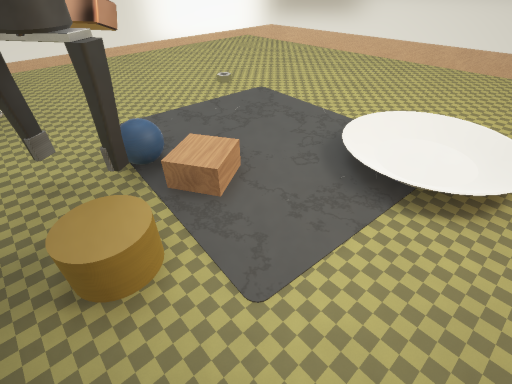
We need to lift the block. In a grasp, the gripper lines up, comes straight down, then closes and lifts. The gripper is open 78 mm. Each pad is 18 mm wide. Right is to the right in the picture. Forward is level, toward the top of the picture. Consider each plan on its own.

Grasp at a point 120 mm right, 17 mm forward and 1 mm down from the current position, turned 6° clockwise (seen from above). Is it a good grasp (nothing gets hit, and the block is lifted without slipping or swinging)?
Yes.

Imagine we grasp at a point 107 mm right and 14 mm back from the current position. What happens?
It's held firmly, and lifts cleanly.

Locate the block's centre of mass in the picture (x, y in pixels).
[204, 162]

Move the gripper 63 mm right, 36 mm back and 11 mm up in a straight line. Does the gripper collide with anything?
No

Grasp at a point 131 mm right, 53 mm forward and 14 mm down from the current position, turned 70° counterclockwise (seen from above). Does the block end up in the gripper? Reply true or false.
false

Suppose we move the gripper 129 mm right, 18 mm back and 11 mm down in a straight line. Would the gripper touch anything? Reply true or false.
true

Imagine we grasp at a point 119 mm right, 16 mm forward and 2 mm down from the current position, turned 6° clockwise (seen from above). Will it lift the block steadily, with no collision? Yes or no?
Yes

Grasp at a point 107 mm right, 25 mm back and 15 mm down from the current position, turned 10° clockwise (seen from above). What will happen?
It slips out as the fingers close.

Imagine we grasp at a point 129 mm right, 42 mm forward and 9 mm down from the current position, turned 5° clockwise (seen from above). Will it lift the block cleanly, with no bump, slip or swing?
Yes

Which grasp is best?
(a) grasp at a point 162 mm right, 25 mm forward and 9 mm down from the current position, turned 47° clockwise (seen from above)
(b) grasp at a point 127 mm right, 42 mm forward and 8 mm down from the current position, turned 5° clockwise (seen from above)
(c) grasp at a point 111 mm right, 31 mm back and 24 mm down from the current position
(b)

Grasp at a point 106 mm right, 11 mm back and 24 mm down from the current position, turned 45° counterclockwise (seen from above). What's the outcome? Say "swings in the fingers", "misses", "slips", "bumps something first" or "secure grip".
bumps something first

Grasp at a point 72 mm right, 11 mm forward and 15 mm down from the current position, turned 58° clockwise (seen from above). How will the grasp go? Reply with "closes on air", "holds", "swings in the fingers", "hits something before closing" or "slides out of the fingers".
hits something before closing
